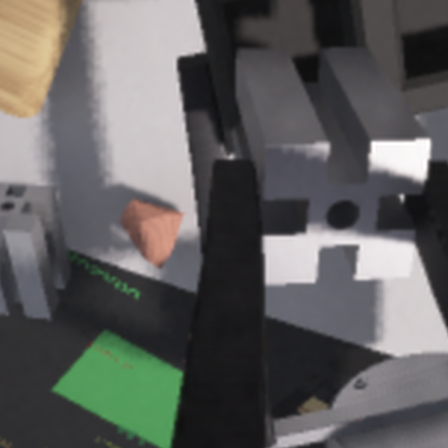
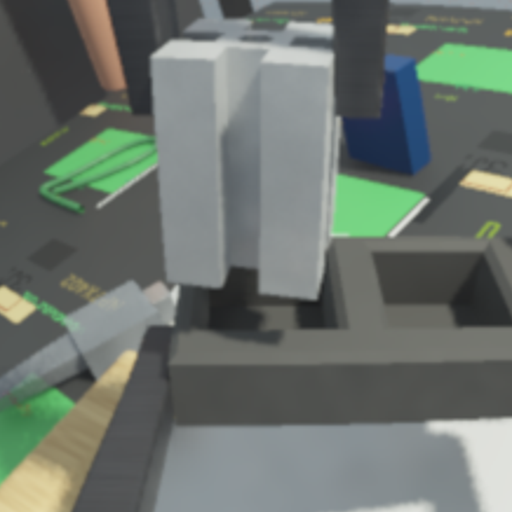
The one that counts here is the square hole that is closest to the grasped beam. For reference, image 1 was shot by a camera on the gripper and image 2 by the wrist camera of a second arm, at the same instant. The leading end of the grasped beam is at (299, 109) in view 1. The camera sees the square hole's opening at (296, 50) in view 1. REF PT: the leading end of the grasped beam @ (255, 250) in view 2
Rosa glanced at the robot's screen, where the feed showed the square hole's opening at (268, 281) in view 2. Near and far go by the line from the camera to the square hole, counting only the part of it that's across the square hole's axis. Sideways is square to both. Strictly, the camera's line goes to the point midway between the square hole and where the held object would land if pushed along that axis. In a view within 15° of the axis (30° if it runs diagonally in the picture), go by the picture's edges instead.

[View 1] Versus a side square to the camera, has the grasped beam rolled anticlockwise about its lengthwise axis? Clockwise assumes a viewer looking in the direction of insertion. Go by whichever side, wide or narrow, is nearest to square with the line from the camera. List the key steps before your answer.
Across its leading end, its midline runs from (235, 110) to (362, 107)
Square to the camera, that would run from (239, 134) to (359, 84)
So it's rolled about 24° clockwise
Answer: no
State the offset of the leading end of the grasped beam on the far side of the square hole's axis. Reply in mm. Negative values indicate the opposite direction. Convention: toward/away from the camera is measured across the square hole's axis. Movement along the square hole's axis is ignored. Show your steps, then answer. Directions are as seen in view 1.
View 1: leading end at (299, 109), square hole at (296, 50)
View 2: leading end at (255, 250), square hole at (268, 281)
Let g be the gap along the axis, d the offset away from view 1's camera, and s the offset to the right in view 1
s ≈ -4.5 mm
In view 1 it looks 12.6 mm out along the axis: 0.45 g + 0.89 d + 0.02 s = 12.6
In view 2 it looks 6.5 mm out along the axis: 0.79 g - 0.59 d + 0.14 s = 6.5
Solving: g = 14.3 mm, d = 7.0 mm
Answer: 7.0
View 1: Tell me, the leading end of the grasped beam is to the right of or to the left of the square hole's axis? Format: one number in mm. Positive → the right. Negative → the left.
-4.5
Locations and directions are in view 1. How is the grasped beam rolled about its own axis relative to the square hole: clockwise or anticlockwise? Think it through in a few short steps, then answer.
Across its leading end, its midline runs from (235, 110) to (362, 107)
Matched to the square hole, that would run from (236, 122) to (362, 95)
So it's rolled about 12° clockwise
Answer: clockwise
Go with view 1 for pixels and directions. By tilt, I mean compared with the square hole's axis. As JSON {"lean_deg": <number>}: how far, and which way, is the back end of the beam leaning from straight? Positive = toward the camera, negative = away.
{"lean_deg": 3}
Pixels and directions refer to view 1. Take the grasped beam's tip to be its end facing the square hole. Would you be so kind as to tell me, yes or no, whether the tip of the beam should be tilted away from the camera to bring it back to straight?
No
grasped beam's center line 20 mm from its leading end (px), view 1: (316, 149)
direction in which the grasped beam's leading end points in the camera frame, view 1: [-0.04, -0.43, 0.90]
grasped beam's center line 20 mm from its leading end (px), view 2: (255, 165)
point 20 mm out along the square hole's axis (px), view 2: (268, 208)
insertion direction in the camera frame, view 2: [0.01, 0.79, 0.61]
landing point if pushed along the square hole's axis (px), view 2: (255, 302)
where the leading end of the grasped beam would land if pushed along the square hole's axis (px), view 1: (289, 81)
